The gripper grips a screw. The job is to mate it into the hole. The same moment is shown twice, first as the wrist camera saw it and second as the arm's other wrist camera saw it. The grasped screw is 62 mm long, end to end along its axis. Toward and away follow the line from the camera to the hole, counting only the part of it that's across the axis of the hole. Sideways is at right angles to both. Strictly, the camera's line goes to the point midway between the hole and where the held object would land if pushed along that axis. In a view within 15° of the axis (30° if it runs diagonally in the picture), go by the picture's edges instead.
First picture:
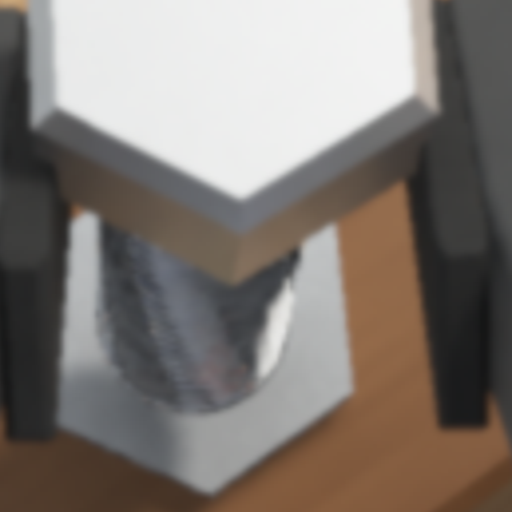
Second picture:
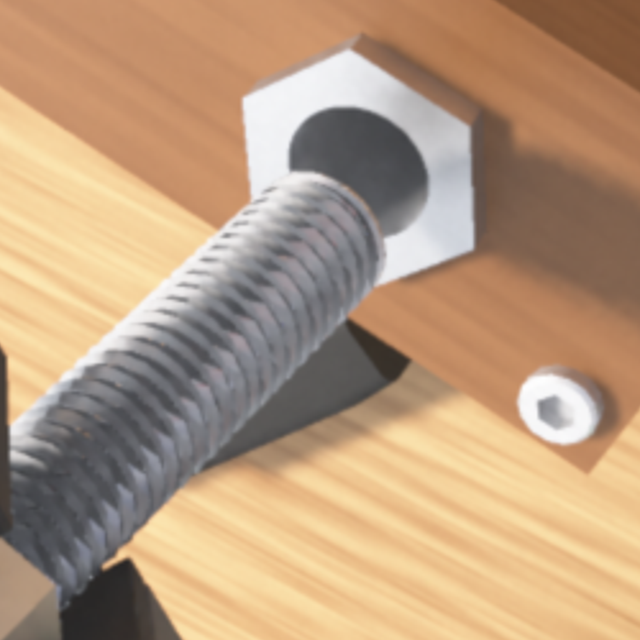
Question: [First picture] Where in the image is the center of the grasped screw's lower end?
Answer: (189, 321)
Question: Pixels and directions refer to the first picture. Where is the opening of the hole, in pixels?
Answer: (193, 319)
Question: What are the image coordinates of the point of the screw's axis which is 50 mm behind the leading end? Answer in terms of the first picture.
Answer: (220, 79)
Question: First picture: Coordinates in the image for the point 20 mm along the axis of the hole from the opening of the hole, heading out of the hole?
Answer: (189, 275)
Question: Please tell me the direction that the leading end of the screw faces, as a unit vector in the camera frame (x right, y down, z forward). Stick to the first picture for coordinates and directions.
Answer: [-0.02, 0.31, 0.95]
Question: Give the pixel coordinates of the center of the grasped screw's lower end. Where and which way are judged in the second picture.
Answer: (323, 234)
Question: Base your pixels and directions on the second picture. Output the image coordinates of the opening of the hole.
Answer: (357, 173)
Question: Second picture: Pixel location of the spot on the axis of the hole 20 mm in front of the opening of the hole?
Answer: (258, 299)
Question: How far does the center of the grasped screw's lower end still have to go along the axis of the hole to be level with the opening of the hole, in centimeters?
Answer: 1.06 cm
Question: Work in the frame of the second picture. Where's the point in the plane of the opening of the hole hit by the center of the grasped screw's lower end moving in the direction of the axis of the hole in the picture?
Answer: (373, 169)
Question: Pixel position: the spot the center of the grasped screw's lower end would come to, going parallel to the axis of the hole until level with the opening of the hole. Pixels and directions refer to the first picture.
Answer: (191, 343)
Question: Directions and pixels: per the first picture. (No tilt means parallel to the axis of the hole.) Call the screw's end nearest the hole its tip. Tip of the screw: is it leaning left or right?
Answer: Left.
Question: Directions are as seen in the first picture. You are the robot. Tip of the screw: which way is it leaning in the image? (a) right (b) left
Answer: b
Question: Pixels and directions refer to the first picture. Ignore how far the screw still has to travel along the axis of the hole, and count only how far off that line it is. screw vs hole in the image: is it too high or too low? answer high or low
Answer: low
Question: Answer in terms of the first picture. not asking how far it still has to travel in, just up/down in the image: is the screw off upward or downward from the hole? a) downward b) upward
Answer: a
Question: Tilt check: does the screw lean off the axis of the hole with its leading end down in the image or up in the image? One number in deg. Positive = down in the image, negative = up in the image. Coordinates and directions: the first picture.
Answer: 6
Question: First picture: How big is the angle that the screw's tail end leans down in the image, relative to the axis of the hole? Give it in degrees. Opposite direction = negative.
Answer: -6
